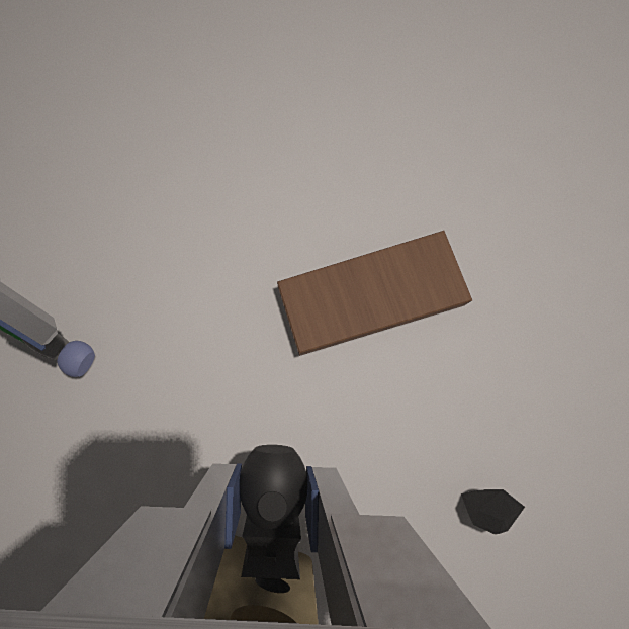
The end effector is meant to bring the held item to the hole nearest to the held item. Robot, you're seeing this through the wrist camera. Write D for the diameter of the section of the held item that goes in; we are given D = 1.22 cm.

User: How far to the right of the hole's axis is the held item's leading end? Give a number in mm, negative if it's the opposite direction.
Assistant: -1.4
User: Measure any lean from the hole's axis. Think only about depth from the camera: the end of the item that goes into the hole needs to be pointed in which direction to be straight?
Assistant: Toward the camera
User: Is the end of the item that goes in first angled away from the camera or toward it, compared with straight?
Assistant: away
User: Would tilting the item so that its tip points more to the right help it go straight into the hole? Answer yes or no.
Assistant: no
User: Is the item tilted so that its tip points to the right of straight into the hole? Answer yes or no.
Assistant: yes
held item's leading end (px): (271,572)
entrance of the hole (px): (272,583)
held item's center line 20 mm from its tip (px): (272,518)
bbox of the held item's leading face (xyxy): [256, 564, 286, 580]
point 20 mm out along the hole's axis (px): (283,528)
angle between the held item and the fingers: 90°
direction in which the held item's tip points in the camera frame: [-0.03, 1.00, -0.04]
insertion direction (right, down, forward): [-0.21, 0.97, -0.15]
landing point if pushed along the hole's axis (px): (269,581)
